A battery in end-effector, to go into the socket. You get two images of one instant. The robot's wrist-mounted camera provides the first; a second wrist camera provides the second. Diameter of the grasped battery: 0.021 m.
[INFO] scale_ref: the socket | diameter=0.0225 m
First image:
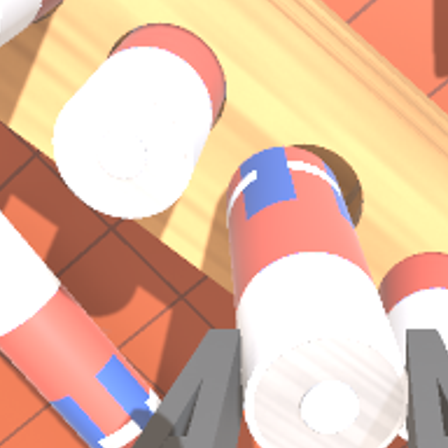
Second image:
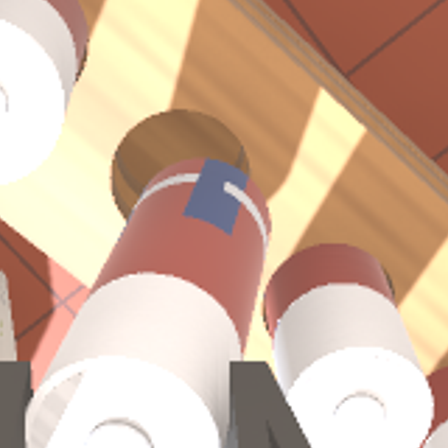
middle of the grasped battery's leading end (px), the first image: (283, 201)
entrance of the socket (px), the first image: (305, 200)
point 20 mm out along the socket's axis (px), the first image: (300, 241)
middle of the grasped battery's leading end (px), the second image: (203, 224)
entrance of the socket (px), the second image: (180, 179)
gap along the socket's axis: 10.4 mm
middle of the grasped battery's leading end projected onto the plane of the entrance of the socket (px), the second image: (201, 202)
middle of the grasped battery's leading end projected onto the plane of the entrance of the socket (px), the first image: (286, 182)
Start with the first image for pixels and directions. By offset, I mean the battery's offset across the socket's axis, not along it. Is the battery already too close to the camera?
Yes
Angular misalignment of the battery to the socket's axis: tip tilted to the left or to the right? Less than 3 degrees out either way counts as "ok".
left
